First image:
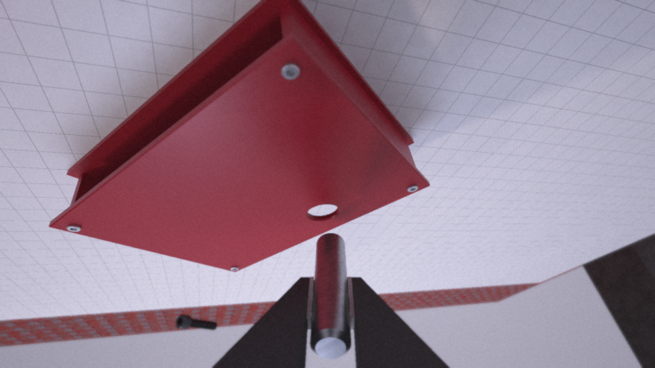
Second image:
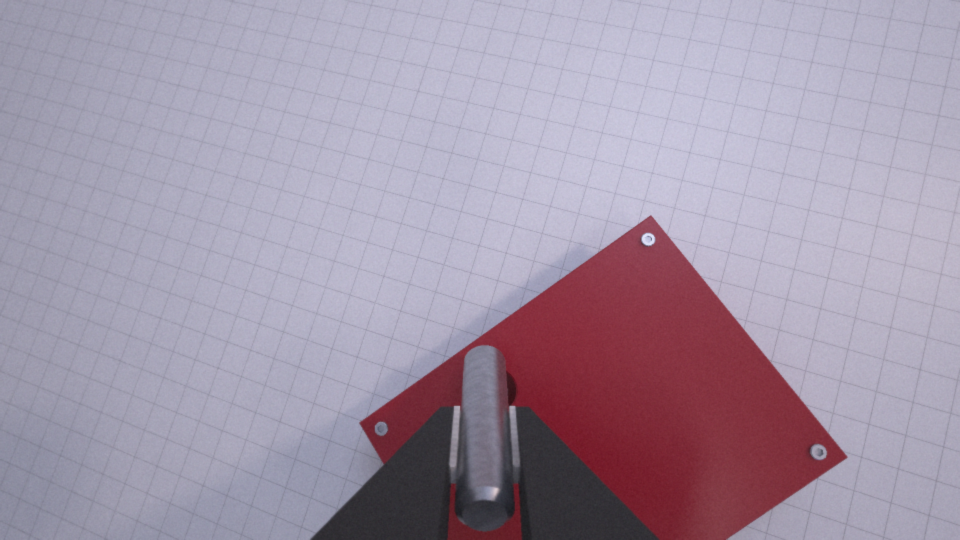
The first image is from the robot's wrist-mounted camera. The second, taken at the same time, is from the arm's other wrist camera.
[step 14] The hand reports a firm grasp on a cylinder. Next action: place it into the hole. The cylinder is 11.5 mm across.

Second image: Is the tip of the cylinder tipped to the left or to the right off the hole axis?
Left

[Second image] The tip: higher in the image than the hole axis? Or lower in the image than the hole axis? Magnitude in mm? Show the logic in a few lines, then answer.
Tip at (484, 359), hole at (494, 390)
Gap along the axis ≈ 9.1 mm
Pushed straight in, it lands at (489, 358)
Its miss has a component of 32.1 px toward the top of the picture
Scale that way ≈ 3.44 px/mm
Offset = 32.1 / 3.44 = 9.3 mm
=> Higher, 9.3 mm

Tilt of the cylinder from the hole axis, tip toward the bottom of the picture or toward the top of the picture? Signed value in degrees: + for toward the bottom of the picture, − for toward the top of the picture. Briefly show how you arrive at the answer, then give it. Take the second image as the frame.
Tip at (484, 359)
50 mm back along its center line: (484, 513)
If it were straight, that would be at (443, 370)
The difference has a component of 151.4 px toward the bottom of the picture
At about 5.65 px/mm, that's 151.4 / 5.65 = 26.8 mm
Its tail end leans asin(26.8 / 50) = 32° that way, so its tip points toward the top of the picture
=> -32
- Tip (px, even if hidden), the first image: (330, 242)
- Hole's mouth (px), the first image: (323, 213)
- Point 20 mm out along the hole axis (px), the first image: (330, 260)
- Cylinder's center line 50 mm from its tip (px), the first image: (330, 347)
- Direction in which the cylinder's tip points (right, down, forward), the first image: [0.00, -0.41, 0.91]
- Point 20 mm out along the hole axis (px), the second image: (484, 398)
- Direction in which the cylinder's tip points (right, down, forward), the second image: [0.00, -0.41, 0.91]
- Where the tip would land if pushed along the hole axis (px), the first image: (327, 223)
